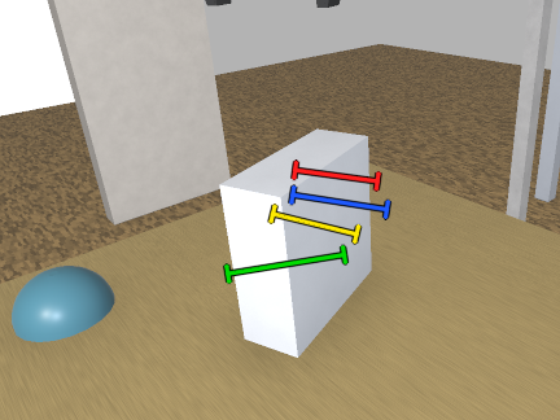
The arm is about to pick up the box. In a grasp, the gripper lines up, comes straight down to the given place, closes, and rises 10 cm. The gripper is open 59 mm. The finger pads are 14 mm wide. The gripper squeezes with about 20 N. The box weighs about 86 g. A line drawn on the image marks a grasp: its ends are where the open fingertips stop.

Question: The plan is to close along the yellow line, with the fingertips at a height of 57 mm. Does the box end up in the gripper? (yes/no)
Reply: yes
